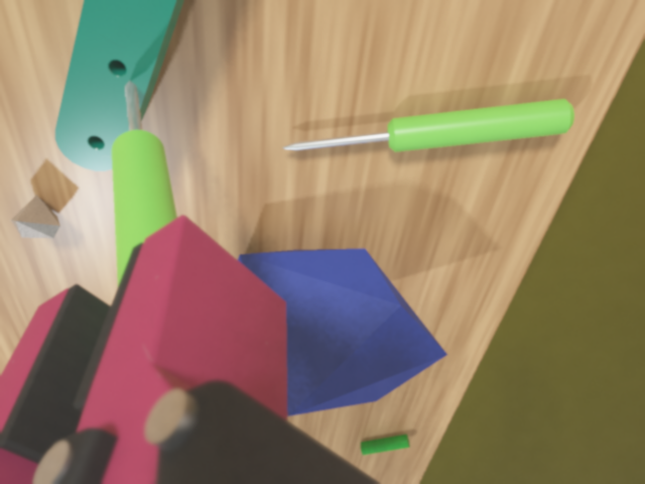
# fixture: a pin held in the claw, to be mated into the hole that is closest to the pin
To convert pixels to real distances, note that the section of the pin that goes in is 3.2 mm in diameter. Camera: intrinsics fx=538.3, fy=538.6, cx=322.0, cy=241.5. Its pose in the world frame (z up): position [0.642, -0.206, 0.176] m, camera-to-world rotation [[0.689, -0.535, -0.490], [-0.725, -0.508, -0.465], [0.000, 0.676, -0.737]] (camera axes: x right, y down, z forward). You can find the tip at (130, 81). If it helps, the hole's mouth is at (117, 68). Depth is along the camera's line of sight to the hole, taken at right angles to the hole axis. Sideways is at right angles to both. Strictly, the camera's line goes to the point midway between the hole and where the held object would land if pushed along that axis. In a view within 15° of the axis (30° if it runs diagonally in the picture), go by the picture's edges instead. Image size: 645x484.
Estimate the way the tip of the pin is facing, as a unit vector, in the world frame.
[-0.23, 0.21, -0.95]
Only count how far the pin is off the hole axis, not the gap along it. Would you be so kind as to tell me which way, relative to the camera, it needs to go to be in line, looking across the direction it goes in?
Toward the camera
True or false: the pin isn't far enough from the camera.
False
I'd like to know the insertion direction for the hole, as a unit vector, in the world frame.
[0.00, 0.00, -1.00]
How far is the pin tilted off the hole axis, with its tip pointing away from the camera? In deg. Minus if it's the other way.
+13
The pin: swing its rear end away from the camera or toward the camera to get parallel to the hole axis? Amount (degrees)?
away, 13 deg
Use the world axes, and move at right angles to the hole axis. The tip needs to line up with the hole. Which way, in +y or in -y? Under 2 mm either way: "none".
+y
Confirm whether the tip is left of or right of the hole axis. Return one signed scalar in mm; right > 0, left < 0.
+4.6
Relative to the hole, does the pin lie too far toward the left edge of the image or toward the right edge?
It lies too far toward the right edge.
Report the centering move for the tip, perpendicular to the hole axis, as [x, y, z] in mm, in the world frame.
[0.8, 4.6, 0.0]
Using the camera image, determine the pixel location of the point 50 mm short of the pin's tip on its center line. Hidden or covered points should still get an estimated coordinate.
(140, 173)
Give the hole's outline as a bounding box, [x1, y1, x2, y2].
[108, 60, 125, 76]
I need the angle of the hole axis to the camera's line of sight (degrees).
31 deg
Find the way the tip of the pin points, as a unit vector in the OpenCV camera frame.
[-0.31, -0.63, 0.72]
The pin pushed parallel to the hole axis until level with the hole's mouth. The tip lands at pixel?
(130, 80)
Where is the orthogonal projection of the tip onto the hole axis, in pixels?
(117, 68)
